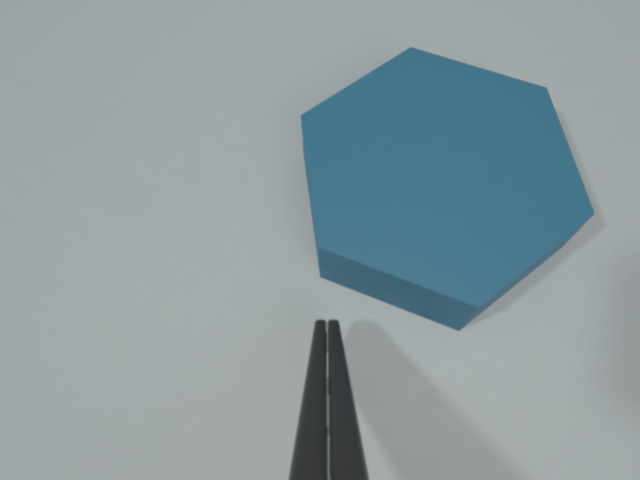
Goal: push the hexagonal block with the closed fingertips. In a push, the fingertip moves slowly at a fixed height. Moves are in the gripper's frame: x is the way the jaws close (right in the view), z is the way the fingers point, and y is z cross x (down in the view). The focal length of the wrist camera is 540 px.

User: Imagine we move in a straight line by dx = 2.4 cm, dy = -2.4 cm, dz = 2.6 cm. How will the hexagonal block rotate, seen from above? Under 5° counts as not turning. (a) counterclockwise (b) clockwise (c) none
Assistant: c

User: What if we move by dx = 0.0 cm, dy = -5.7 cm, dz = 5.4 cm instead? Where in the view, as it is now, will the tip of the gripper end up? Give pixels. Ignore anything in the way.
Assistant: [324, 88]
